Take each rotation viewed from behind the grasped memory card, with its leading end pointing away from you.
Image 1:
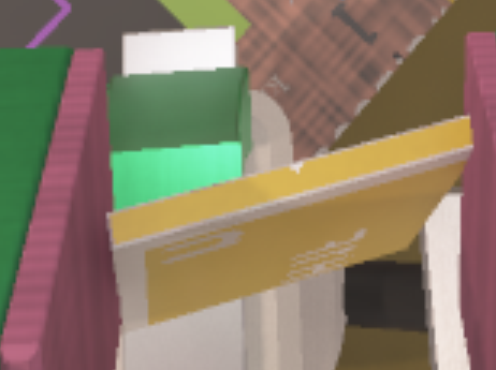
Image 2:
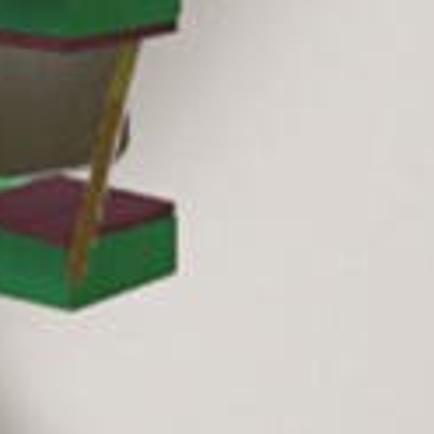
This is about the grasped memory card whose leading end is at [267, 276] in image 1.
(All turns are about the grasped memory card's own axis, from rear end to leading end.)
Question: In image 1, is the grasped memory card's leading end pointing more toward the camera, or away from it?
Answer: away
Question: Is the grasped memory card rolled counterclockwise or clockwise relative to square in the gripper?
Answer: counterclockwise
